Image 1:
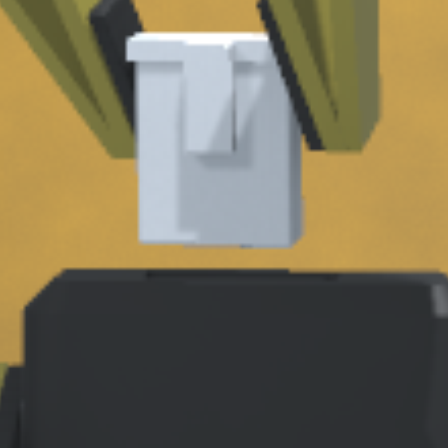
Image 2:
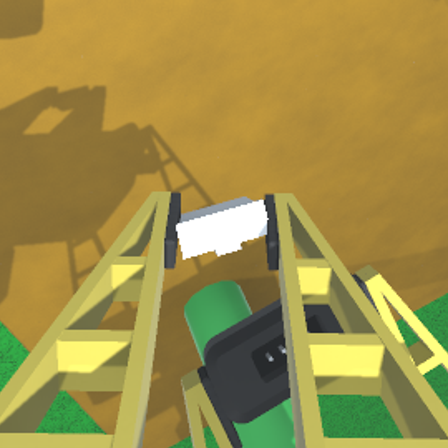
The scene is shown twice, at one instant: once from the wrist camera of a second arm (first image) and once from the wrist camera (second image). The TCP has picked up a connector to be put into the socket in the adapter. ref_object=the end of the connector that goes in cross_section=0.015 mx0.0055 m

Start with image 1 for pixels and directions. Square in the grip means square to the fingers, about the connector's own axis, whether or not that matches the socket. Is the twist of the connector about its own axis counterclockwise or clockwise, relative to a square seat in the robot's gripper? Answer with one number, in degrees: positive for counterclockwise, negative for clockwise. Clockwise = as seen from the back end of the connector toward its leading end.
+16

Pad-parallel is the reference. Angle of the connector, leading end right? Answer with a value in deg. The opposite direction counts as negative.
-5

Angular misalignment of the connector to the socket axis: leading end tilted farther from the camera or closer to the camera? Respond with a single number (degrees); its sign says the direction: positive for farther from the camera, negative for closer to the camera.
+8

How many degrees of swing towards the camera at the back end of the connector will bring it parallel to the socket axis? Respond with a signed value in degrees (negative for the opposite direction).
-8

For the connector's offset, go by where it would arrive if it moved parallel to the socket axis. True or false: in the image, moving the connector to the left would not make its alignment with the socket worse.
False

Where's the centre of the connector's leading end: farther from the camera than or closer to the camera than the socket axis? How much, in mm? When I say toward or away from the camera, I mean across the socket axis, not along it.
farther, 28.4 mm

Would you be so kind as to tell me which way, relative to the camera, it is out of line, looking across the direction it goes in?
Away from the camera

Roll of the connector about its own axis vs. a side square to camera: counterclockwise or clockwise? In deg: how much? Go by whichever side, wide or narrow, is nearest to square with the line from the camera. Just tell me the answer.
clockwise, 14 degrees

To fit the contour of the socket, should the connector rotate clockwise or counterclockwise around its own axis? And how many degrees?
counterclockwise, 12 degrees
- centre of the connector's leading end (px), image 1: [221, 240]
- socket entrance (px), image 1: [242, 275]
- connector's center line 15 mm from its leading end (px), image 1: [218, 83]
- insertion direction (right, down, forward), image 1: [-0.01, 0.99, -0.13]
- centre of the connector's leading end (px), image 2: [214, 219]
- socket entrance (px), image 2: [291, 348]
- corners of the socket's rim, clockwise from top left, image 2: [249, 353], [318, 312], [333, 343], [264, 384]
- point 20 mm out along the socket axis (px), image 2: [307, 361]
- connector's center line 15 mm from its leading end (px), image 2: [221, 226]
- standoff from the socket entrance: 0.6 mm
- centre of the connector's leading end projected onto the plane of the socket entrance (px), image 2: [214, 219]
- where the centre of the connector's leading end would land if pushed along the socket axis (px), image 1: [221, 246]
